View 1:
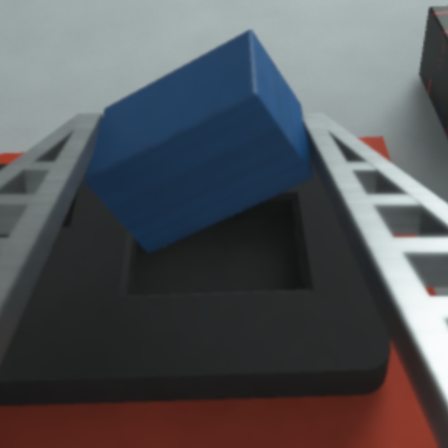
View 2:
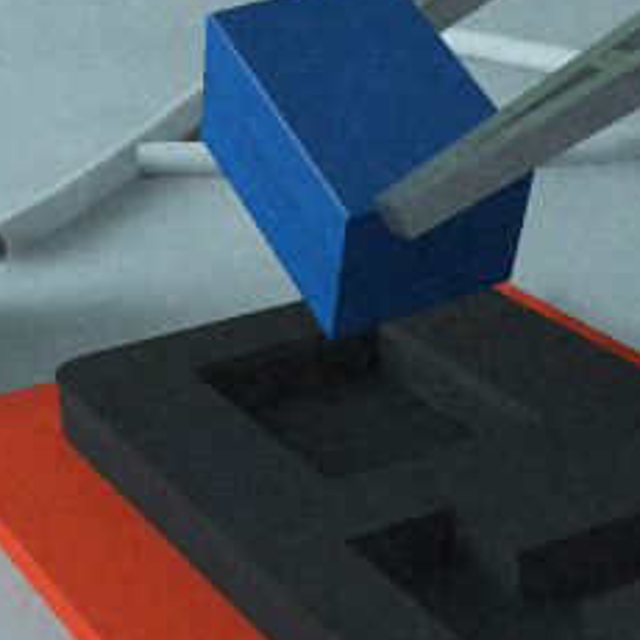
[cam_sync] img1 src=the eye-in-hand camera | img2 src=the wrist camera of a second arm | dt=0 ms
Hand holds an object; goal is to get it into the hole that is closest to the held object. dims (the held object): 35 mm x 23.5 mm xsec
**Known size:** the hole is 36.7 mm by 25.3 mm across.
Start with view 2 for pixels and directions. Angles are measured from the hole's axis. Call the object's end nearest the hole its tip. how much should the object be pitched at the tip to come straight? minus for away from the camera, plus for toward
+28°
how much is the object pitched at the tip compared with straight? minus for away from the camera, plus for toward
-28°
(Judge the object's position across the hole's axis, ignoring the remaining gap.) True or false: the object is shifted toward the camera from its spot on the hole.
False
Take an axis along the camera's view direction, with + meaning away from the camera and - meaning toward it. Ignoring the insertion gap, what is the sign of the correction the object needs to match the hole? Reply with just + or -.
-
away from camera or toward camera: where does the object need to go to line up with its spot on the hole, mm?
toward camera, 4.7 mm
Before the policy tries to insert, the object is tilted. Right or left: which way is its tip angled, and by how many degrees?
Left, 8 degrees
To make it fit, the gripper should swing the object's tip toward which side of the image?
Right
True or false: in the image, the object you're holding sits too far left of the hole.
False
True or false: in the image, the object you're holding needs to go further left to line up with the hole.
True
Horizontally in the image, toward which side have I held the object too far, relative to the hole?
The right.
